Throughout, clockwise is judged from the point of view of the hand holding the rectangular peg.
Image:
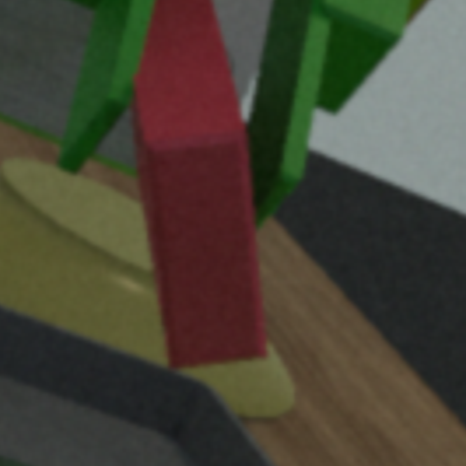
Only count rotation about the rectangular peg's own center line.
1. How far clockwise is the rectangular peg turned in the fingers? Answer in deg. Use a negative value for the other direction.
32
